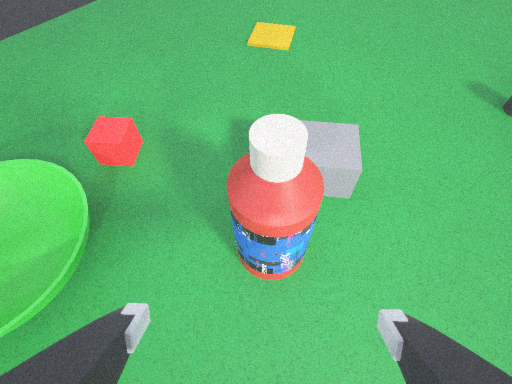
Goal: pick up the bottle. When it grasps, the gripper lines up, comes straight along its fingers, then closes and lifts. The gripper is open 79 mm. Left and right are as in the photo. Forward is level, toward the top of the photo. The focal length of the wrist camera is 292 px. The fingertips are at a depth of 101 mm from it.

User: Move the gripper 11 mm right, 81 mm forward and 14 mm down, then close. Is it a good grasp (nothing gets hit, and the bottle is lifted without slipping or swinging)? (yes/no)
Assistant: yes

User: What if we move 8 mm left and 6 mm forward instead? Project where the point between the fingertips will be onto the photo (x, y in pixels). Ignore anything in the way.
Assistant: [238, 296]

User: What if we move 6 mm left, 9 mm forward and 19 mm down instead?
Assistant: [248, 302]
